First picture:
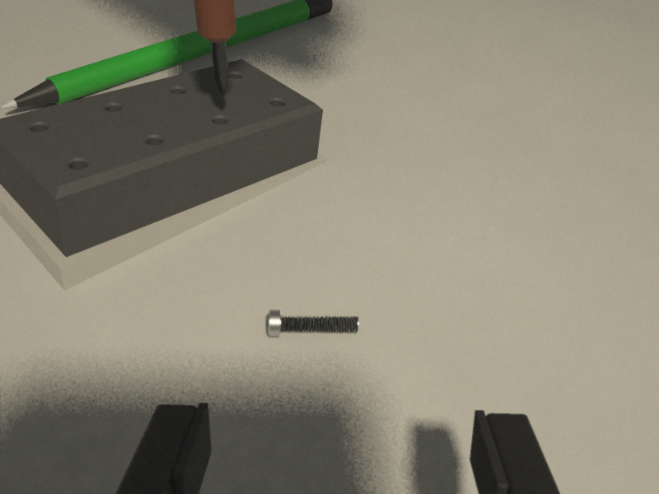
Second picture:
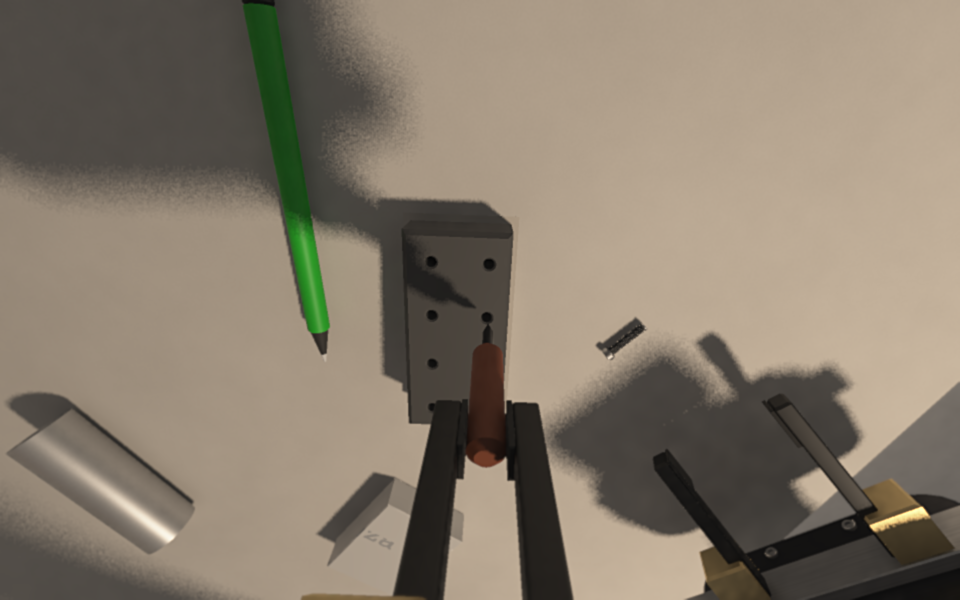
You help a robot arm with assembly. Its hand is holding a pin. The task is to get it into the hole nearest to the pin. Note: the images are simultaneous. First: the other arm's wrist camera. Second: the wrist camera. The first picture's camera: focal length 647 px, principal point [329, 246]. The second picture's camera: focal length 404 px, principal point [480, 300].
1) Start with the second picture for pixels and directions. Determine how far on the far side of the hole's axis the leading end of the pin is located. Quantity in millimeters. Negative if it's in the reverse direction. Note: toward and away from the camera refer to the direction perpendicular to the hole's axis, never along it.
-1
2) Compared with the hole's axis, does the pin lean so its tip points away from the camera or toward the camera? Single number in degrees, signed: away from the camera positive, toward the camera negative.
-7
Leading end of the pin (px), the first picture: [223, 96]
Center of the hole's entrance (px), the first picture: [219, 119]
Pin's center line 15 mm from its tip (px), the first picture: [218, 44]
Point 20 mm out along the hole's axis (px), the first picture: [220, 50]
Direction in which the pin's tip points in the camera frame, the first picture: [-0.03, 0.72, 0.70]
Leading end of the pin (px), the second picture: [488, 324]
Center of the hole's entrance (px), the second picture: [486, 317]
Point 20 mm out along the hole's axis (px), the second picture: [485, 342]
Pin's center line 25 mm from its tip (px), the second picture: [487, 367]
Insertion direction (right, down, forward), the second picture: [0.03, -0.36, 0.93]
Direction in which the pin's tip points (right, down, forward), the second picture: [0.03, -0.47, 0.88]
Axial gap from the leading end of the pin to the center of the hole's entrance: 7 mm
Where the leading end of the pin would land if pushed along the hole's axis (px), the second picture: [488, 316]
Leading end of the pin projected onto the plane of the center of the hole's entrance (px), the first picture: [223, 120]
